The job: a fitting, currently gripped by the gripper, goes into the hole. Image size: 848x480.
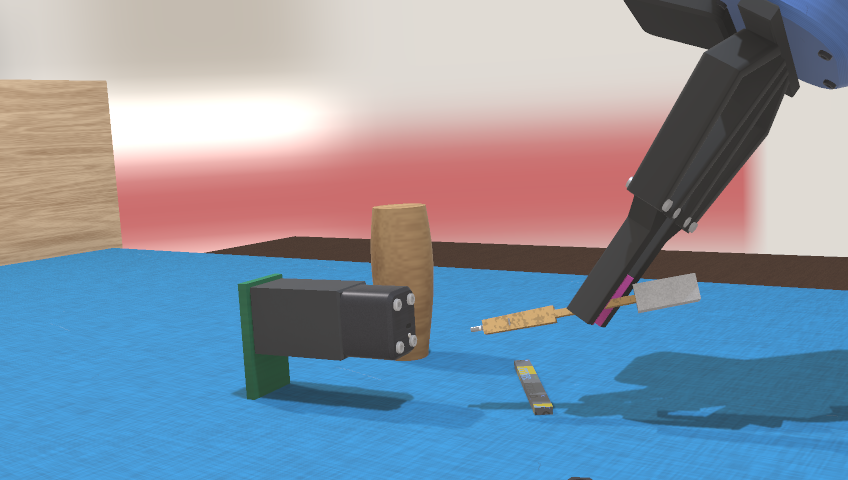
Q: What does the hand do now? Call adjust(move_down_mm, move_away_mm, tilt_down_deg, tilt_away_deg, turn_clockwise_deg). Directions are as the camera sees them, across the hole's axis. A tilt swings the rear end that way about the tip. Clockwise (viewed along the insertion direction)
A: adjust(0.0, -0.1, 14, -14, -16)
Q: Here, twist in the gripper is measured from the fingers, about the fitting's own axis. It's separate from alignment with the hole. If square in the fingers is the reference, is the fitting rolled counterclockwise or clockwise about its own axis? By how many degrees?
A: Hard to tell from this view: probably between 39° clockwise and 9° counterclockwise. A closer look or another angle would help.
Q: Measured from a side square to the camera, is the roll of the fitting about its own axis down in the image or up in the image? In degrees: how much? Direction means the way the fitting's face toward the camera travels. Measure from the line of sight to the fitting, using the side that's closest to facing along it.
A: Hard to tell from this view: probably between 34° up and 14° down. I'd look again from closer, or from another side.
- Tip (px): (471, 329)
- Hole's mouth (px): (408, 326)
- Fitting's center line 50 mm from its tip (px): (592, 306)
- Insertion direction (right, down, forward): [-0.89, -0.01, 0.46]
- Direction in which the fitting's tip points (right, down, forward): [-0.96, 0.20, 0.20]
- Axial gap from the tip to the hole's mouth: 29 mm
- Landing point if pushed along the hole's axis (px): (408, 326)
